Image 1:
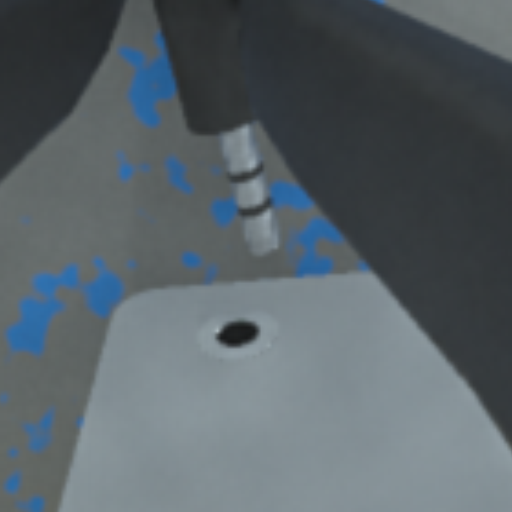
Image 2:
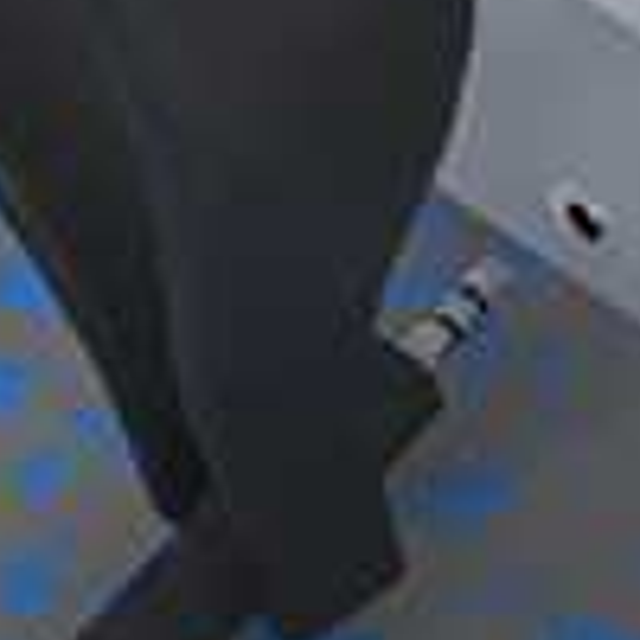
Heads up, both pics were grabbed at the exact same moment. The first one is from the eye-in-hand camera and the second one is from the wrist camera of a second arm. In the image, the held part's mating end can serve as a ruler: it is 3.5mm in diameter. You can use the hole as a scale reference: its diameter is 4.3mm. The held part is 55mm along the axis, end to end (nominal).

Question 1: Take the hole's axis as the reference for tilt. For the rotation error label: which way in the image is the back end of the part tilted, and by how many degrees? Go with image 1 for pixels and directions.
Left, 10°
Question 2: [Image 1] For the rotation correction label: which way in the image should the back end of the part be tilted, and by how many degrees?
Right, 10°
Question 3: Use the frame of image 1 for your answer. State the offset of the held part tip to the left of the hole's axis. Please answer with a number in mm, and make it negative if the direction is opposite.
-4
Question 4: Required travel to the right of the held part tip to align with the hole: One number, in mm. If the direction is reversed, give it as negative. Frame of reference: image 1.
-4
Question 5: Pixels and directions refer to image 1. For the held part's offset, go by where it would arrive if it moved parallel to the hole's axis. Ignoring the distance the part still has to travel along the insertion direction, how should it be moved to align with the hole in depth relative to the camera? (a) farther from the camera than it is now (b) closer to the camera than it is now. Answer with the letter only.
b
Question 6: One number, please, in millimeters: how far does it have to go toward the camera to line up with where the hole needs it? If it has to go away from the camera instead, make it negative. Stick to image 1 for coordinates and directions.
+2 mm
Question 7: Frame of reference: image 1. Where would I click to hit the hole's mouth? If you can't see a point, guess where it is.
[237, 334]
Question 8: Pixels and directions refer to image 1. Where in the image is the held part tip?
[266, 248]
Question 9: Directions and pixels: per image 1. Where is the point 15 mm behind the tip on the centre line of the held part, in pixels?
[227, 102]
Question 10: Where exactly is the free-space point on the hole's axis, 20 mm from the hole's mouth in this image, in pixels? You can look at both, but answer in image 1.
[218, 129]
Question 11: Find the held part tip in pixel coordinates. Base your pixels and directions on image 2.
[501, 268]
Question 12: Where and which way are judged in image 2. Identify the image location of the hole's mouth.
[583, 221]
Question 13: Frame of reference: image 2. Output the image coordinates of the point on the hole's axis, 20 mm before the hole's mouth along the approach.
[409, 360]
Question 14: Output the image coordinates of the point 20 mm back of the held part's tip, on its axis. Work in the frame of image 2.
[353, 426]
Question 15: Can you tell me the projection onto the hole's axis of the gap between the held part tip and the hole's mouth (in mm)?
7
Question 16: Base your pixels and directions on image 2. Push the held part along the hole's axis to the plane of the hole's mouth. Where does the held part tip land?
[559, 223]
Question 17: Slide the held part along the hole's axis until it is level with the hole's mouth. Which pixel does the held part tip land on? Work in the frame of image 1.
[273, 316]
